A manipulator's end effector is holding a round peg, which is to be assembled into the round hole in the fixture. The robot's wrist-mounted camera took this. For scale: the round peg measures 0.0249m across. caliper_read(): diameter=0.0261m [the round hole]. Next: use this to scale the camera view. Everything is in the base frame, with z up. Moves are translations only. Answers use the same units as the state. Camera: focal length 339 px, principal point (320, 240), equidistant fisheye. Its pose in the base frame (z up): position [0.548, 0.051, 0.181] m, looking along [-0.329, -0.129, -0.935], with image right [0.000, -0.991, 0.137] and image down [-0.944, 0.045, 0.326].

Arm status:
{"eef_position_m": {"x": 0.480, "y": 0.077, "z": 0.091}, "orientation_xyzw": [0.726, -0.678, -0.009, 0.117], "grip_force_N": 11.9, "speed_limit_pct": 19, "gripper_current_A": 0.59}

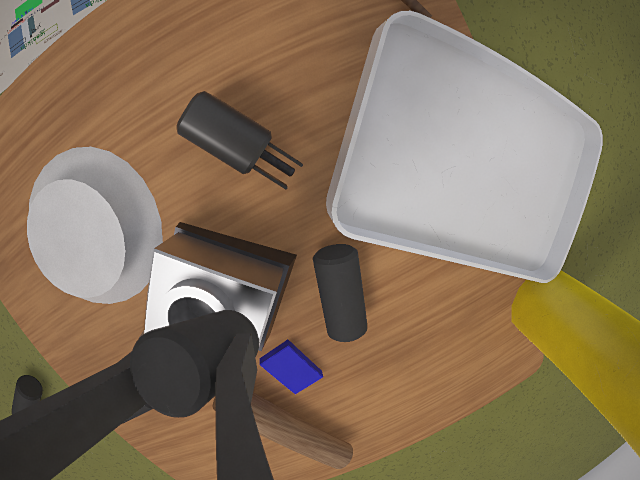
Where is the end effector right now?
{"x": 0.480, "y": 0.077, "z": 0.091}
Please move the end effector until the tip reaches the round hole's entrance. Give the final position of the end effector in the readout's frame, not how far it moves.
{"x": 0.479, "y": 0.096, "z": 0.076}
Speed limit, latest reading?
19%
